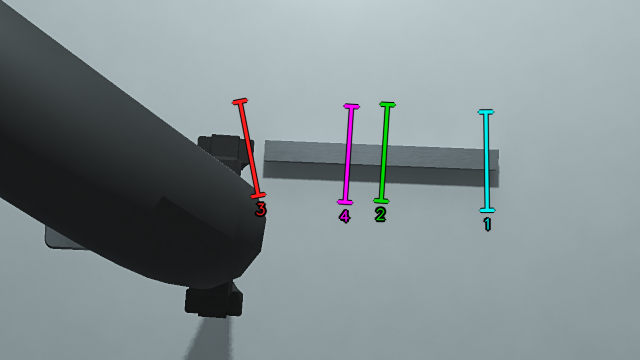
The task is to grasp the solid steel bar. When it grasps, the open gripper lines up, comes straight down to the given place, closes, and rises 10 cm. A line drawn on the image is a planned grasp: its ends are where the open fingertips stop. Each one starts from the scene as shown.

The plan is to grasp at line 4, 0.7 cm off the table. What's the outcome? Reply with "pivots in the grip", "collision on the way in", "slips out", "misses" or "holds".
holds

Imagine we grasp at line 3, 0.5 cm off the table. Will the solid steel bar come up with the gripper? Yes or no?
No

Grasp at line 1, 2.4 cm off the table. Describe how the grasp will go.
The fingers miss it, and close on air.
